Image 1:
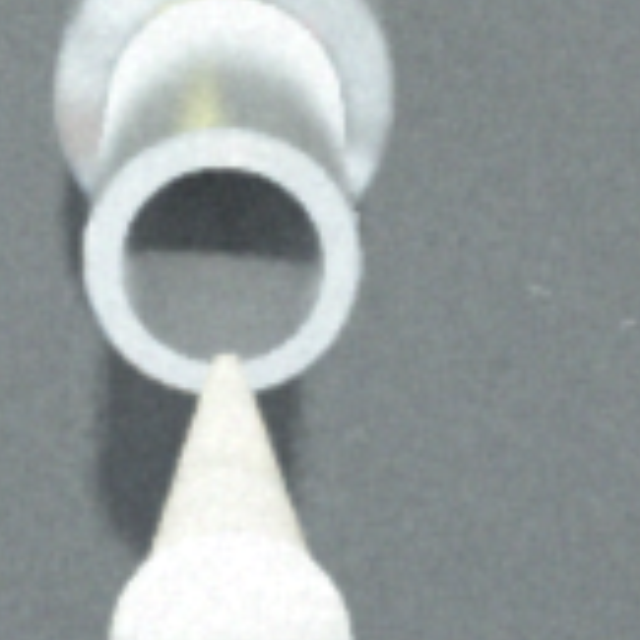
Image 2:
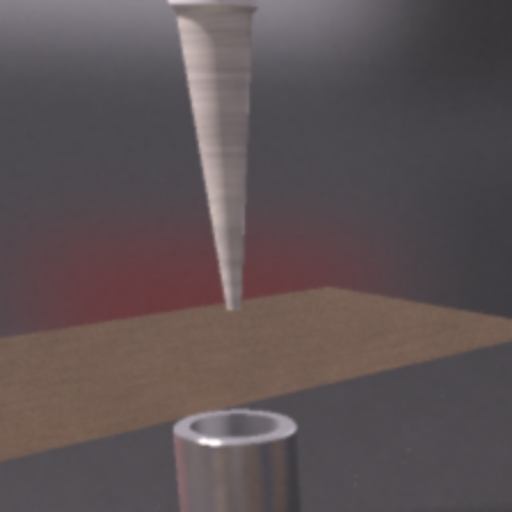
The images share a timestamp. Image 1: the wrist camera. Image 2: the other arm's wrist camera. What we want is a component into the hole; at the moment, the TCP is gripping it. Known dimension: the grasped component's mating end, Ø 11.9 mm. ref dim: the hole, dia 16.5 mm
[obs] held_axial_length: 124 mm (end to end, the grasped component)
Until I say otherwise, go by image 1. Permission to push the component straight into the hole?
Yes. It's lined up and straight, so slide it straight in.
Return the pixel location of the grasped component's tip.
x=226, y=369
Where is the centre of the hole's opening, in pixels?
x=222, y=266
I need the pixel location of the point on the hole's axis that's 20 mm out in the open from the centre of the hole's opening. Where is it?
x=221, y=350
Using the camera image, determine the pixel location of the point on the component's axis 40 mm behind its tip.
x=229, y=594
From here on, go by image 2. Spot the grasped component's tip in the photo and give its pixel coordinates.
x=234, y=309
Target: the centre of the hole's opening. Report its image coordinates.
x=235, y=425
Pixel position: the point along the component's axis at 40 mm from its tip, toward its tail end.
x=217, y=54
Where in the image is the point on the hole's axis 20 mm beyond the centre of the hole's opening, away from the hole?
x=227, y=313
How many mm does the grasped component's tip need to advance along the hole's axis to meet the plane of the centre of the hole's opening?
20.6 mm
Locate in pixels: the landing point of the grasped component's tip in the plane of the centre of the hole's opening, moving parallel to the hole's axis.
x=241, y=424
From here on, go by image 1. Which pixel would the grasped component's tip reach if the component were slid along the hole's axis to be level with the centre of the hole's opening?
x=227, y=281
